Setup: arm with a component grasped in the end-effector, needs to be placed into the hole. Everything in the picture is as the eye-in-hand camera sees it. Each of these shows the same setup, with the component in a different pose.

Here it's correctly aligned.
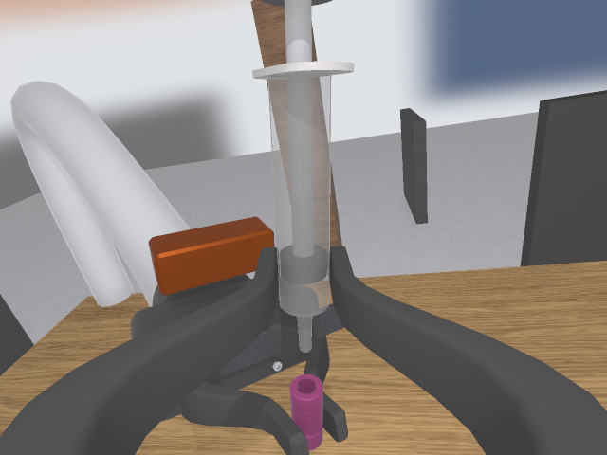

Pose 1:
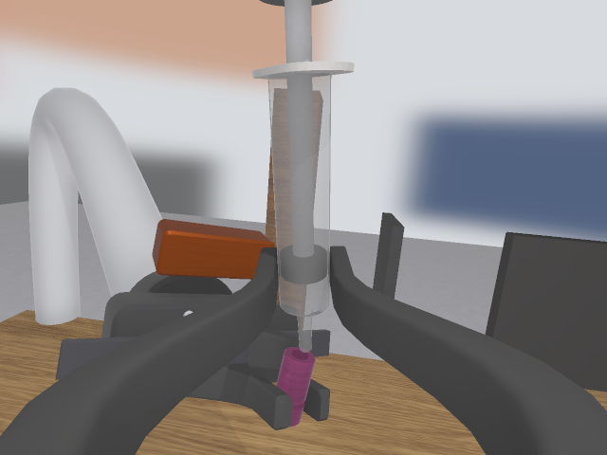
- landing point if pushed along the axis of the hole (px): [300, 367]
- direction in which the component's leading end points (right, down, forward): [0.02, 0.94, 0.35]

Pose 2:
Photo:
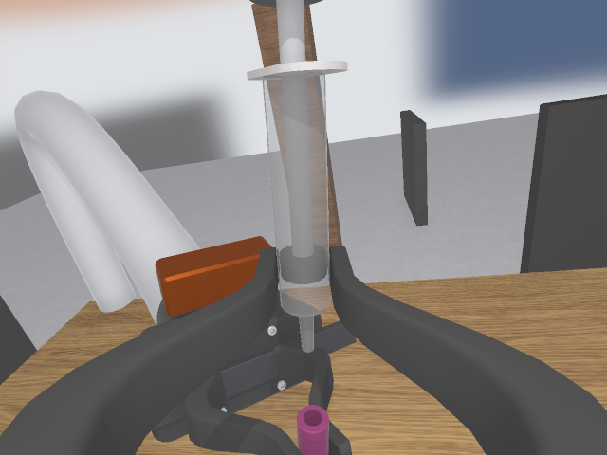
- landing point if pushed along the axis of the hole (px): [309, 414]
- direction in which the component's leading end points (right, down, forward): [0.05, 0.93, 0.35]

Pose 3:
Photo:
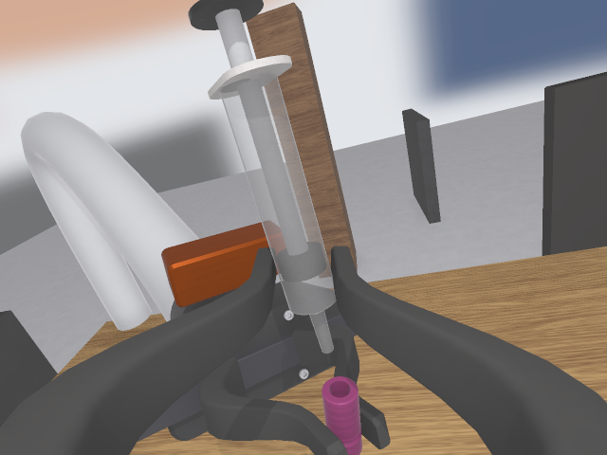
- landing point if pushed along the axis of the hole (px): [330, 378]
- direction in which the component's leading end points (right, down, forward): [0.27, 0.93, 0.25]

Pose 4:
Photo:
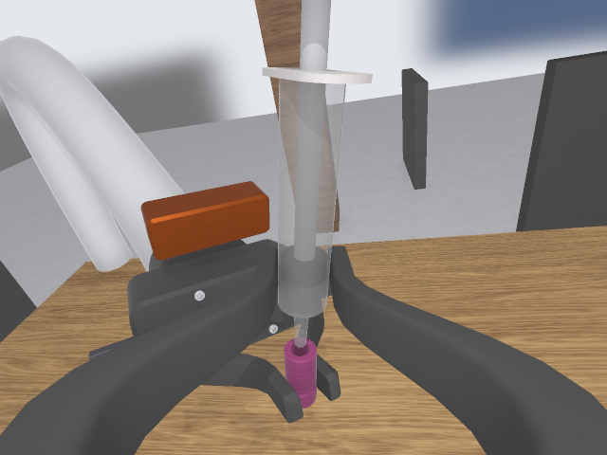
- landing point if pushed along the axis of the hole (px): [300, 353]
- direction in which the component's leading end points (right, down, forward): [-0.03, 0.89, 0.45]

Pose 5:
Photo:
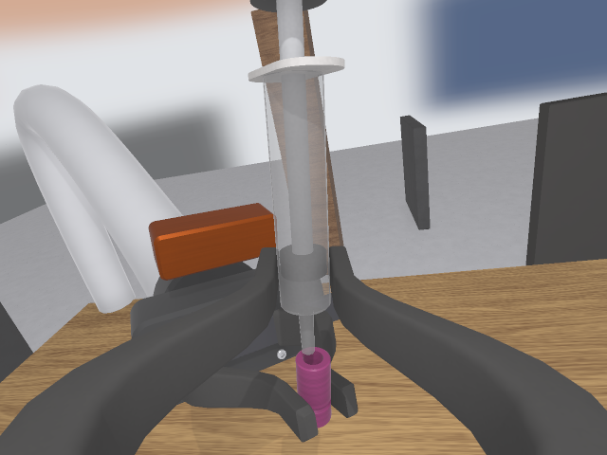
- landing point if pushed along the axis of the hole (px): [308, 358]
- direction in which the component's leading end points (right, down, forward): [0.05, 0.95, 0.29]

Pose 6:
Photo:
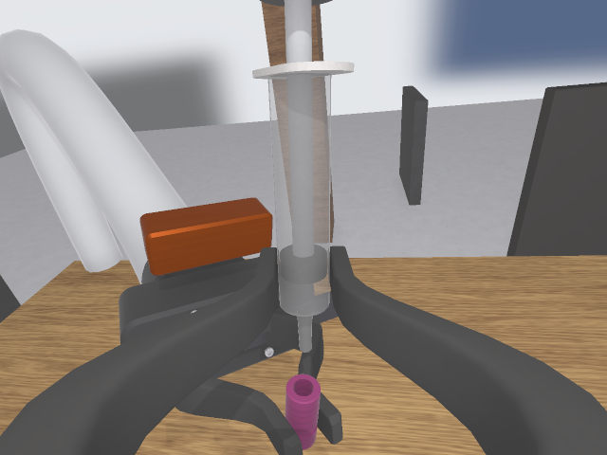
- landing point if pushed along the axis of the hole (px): [303, 375]
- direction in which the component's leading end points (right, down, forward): [0.02, 0.94, 0.35]

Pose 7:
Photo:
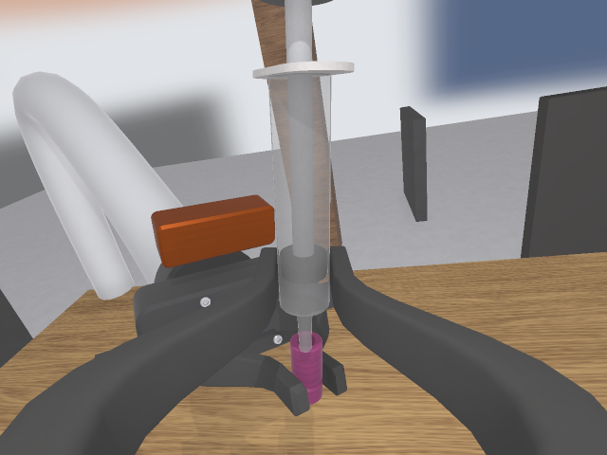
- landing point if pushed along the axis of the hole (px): [305, 356]
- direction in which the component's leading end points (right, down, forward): [0.02, 0.94, 0.35]
